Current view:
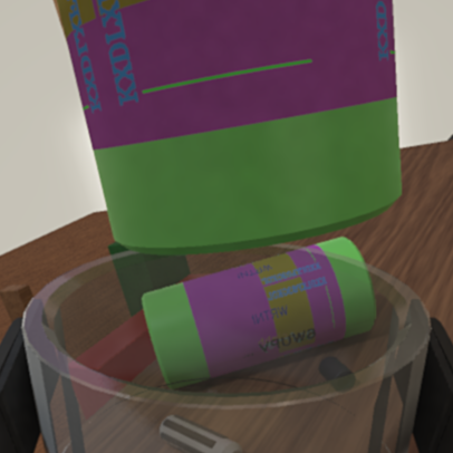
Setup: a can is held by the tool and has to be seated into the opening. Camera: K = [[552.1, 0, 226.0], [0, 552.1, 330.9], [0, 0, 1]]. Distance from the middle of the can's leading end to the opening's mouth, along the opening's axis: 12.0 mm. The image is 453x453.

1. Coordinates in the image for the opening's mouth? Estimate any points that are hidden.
[226, 297]
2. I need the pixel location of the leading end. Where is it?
[255, 218]
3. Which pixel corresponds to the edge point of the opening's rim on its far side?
[230, 246]
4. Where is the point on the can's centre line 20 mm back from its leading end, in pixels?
[242, 128]
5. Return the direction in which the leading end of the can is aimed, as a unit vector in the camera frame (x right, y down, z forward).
[0.16, 0.92, 0.36]
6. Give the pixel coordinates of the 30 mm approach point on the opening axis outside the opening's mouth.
[226, 149]
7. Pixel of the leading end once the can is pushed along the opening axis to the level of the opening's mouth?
[254, 266]
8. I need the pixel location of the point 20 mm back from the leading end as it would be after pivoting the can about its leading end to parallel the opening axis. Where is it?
[257, 127]
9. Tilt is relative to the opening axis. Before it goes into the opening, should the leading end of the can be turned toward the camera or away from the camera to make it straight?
away
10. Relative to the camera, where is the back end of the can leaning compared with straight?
Away from the camera
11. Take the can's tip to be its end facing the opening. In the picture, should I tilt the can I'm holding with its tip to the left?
Yes
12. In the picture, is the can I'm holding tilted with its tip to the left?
No
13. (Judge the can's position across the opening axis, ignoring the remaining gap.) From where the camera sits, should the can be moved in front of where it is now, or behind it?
in front
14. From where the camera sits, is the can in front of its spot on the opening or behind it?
behind
